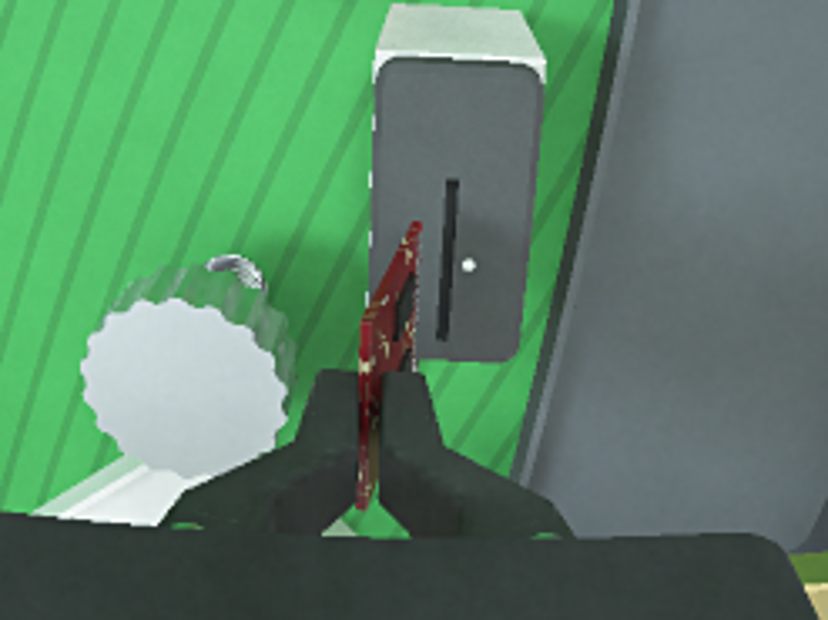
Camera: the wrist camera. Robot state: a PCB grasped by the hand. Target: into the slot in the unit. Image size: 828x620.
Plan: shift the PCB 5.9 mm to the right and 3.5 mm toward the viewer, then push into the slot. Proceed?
No. Tilt the PCB's tail end 9° to the right, pivoting on its leading end. Then make that move, and push it straight in.
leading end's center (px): (413, 306)
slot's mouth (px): (447, 263)
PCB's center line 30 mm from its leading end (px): (374, 396)
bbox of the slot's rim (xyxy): [435, 178, 459, 341]
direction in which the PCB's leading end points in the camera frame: [0.21, -0.38, 0.90]
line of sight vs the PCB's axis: 29°
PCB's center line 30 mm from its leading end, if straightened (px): (406, 400)
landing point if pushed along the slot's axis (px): (415, 279)
